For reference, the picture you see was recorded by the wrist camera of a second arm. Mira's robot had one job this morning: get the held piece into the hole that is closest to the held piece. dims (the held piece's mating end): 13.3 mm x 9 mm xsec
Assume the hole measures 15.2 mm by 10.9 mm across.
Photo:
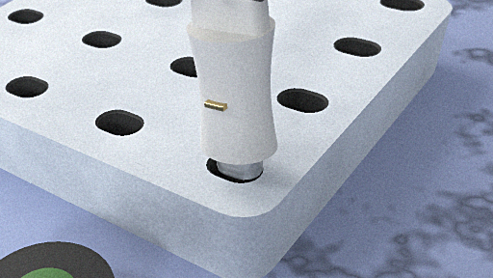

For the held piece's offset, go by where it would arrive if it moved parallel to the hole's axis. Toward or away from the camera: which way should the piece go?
Away from the camera
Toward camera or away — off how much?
2 mm toward the camera.
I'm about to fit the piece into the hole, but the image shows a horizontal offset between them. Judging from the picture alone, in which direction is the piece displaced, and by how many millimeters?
Right, 2 mm.
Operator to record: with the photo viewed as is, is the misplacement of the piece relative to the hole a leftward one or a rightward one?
Rightward
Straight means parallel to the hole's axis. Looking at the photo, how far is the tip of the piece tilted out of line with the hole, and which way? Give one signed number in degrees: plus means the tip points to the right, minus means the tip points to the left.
4.5°
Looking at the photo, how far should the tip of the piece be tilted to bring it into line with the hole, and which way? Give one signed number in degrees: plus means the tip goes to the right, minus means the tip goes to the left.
-4.5°
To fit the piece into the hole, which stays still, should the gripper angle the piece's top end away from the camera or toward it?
Angle the top end 3.5 degrees toward the camera.
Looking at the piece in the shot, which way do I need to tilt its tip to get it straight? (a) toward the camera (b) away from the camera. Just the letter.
b
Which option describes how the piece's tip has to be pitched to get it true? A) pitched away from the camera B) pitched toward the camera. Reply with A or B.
A
